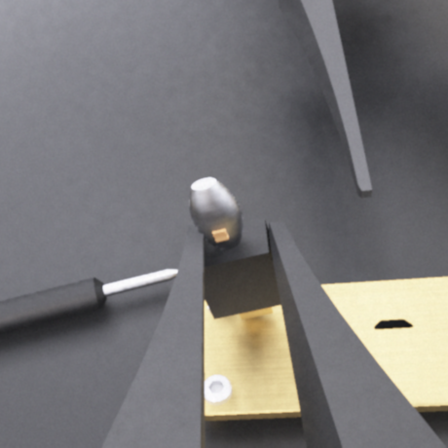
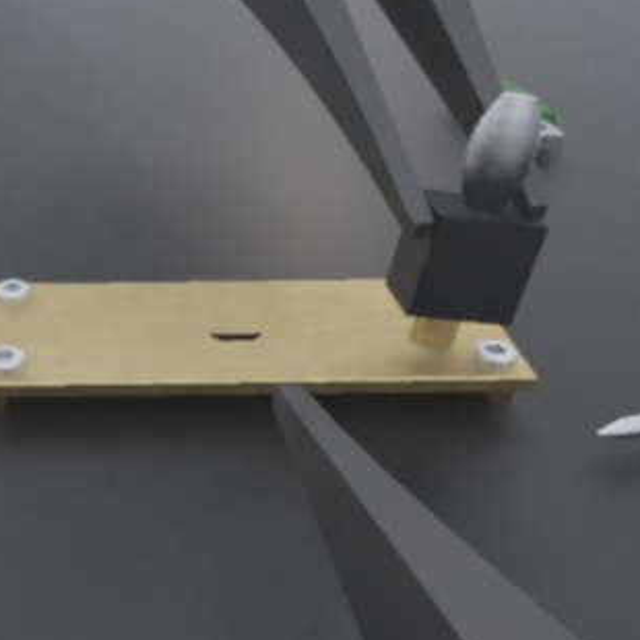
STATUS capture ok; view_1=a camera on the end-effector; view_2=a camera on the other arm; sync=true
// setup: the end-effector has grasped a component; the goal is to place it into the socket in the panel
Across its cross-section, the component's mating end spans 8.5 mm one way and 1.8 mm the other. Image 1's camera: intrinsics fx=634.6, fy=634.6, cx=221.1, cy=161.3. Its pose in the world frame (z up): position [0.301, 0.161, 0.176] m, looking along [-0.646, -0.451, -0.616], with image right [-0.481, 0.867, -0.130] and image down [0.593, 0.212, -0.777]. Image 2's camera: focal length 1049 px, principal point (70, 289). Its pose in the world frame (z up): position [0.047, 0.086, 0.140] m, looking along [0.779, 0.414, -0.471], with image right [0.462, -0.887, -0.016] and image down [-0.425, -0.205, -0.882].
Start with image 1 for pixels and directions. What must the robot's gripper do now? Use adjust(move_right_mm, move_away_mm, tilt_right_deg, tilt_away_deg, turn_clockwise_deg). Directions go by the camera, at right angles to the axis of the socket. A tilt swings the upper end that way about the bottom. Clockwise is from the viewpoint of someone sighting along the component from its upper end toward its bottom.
adjust(33.5, -3.1, 9, 0, 3)
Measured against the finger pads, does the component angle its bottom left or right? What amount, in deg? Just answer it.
Right, 16 deg
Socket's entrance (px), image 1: (392, 324)
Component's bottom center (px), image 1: (257, 313)
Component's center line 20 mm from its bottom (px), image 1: (236, 262)
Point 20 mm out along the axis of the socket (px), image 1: (396, 269)
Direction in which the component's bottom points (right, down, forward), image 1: [0.29, 0.75, 0.59]
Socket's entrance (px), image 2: (236, 337)
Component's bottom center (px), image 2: (431, 345)
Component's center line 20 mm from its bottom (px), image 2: (468, 242)
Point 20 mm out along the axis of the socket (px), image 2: (243, 235)
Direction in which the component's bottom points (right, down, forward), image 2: [-0.14, 0.87, 0.47]
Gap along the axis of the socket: 0.8 mm
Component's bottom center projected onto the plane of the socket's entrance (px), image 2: (431, 349)
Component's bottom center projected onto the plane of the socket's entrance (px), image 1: (257, 315)
